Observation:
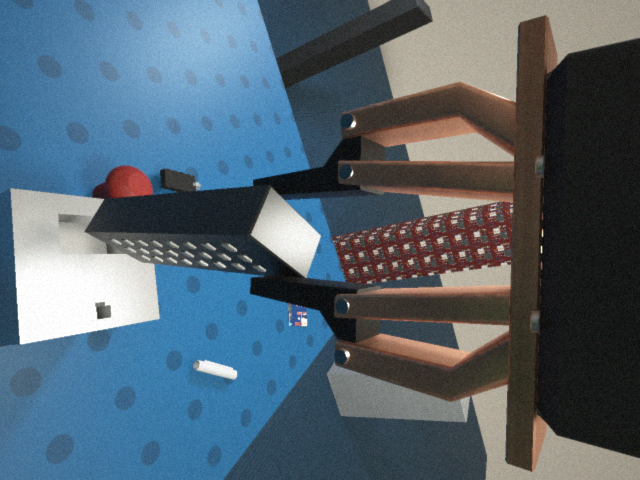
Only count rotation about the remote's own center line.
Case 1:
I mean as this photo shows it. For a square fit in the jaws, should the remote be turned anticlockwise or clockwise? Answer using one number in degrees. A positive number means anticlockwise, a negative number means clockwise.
28
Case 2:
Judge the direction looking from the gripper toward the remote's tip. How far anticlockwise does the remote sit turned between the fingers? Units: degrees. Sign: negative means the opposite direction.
-28
